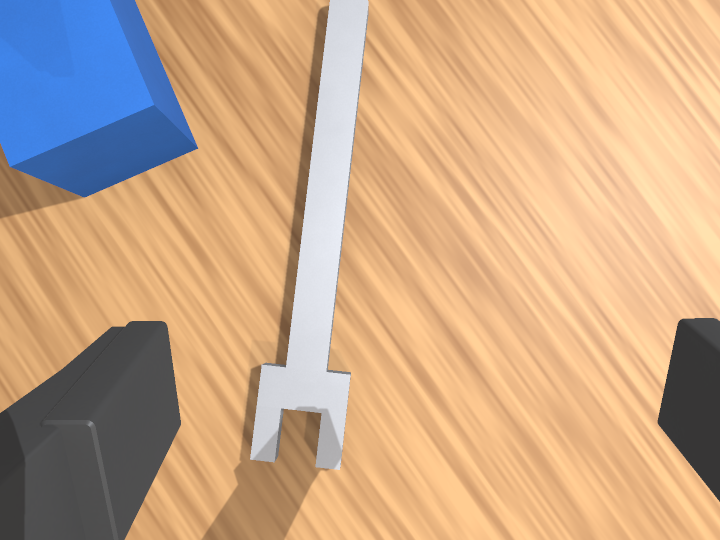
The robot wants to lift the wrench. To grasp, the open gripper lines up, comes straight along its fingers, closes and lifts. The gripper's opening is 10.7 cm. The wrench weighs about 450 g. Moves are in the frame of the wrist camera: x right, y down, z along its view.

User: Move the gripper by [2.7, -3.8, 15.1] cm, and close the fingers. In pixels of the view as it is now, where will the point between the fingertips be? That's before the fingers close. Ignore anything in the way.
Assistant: [442, 238]

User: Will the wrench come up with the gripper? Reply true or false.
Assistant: false
